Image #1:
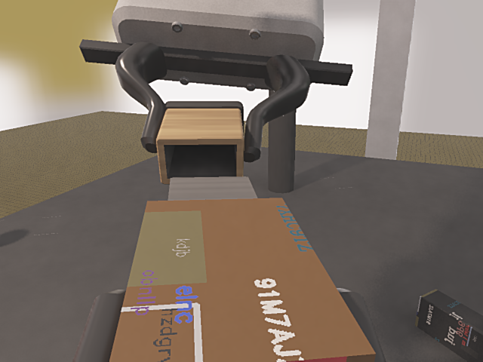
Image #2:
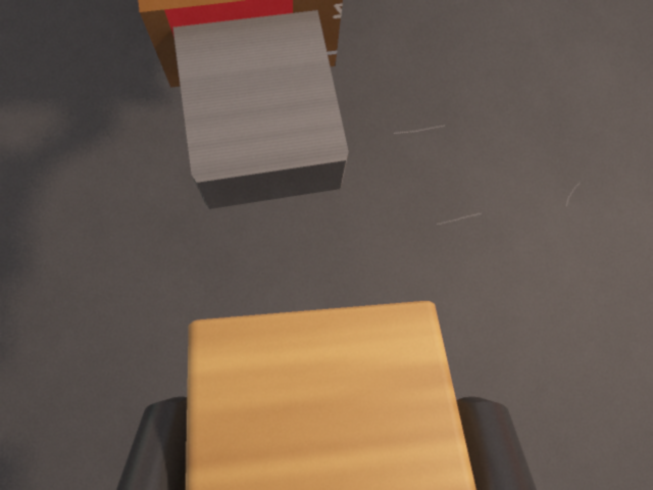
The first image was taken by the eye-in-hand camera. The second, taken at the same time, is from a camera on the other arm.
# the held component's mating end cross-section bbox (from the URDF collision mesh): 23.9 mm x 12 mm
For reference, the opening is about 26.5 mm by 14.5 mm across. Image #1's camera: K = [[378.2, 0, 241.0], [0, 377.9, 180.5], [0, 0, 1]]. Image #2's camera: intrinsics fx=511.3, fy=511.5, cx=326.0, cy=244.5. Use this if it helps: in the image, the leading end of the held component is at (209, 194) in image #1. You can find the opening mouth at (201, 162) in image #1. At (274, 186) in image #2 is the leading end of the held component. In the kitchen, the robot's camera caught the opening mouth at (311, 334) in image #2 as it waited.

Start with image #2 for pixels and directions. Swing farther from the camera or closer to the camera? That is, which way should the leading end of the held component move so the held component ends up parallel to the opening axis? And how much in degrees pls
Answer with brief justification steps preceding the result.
Leading end at (274, 186)
30 mm back along its center line: (247, 31)
If it were straight, that would be at (264, 54)
The difference has a component of 27.1 px closer to the camera
At about 4.49 px/mm, that's 27.1 / 4.49 = 6.0 mm
Its tail end leans asin(6.0 / 30) = 12° that way, so its leading end points farther from the camera
Final answer: 12 degrees closer

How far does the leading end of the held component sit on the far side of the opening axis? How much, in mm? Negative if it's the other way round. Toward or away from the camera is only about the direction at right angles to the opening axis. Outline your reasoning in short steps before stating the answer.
Image #2: leading end at (274, 186), opening at (311, 334)
Image #1: leading end at (209, 194), opening at (201, 162)
Let g be the gap along the axis, d the offset away from image #2's camera, and s the offset to the right in image #2
s ≈ -3.7 mm
In image #2 it looks 24.1 mm out along the axis: 0.95 g - 0.31 d - 0.01 s = 24.1
In image #1 it looks 9.8 mm out along the axis: 0.49 g + 0.87 d + 0.07 s = 9.8
Solving: g = 24.6 mm, d = -2.3 mm
Final answer: -2.3

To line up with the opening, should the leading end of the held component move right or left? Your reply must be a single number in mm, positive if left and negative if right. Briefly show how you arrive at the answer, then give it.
Leading end at (274, 186), opening at (311, 334)
Gap along the axis ≈ 24.6 mm
Pushed straight in, it lands at (285, 331)
Its miss has a component of 26.3 px left
Scale that way ≈ 7.08 px/mm
Offset = 26.3 / 7.08 = 3.7 mm
Final answer: -3.7

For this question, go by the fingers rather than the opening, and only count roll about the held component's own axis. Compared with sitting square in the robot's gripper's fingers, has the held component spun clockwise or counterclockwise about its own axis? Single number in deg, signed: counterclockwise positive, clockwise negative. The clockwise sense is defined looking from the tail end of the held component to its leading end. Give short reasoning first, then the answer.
Across its leading end, its midline runs from (203, 196) to (343, 175)
Square in the fingers, that would run from (203, 196) to (342, 176)
So it's rolled about 1° clockwise
Final answer: -1

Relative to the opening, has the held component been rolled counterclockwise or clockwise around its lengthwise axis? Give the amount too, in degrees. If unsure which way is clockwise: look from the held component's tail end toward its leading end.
2 degrees clockwise
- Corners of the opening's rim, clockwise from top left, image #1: (163, 144), (236, 144), (236, 178), (167, 178)
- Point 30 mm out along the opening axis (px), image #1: (196, 209)
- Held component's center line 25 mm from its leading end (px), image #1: (215, 231)
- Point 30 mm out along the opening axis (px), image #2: (294, 165)
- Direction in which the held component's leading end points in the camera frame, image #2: [0.18, 0.94, -0.27]
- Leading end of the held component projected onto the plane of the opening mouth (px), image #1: (211, 156)

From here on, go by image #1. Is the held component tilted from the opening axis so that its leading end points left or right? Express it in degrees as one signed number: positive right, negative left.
-4
